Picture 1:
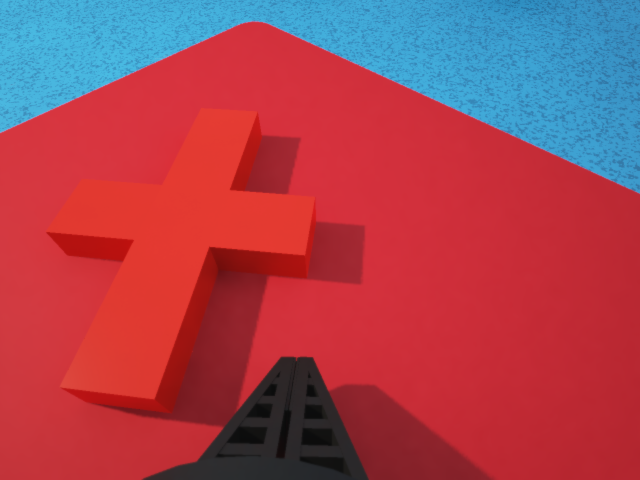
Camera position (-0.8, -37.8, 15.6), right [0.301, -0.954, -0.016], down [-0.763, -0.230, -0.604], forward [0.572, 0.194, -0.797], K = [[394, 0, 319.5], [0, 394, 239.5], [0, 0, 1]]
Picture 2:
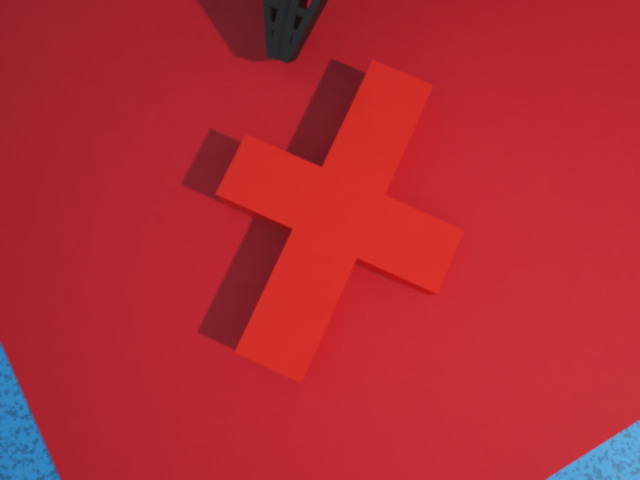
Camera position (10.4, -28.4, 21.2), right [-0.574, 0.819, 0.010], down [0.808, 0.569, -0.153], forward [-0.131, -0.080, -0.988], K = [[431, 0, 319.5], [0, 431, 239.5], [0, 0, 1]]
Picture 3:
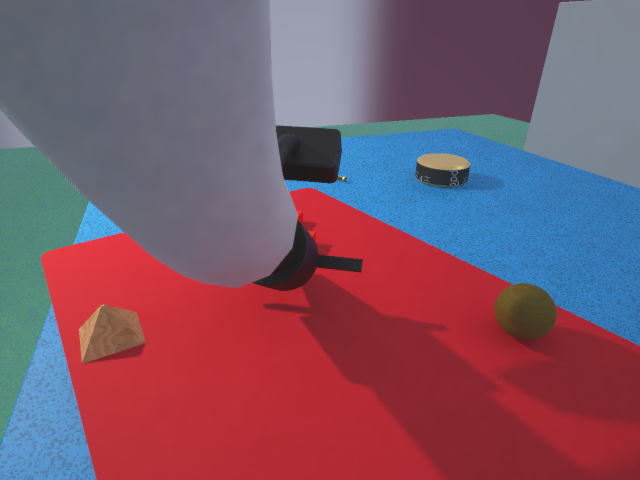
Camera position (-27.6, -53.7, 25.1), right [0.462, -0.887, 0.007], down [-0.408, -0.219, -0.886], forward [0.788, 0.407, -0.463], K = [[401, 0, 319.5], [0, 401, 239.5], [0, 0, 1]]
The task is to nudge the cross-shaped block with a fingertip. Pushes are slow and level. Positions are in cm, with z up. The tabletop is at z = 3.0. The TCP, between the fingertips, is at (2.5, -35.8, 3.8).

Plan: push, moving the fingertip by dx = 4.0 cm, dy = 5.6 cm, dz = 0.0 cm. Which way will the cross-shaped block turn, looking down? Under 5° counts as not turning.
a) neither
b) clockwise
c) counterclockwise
a
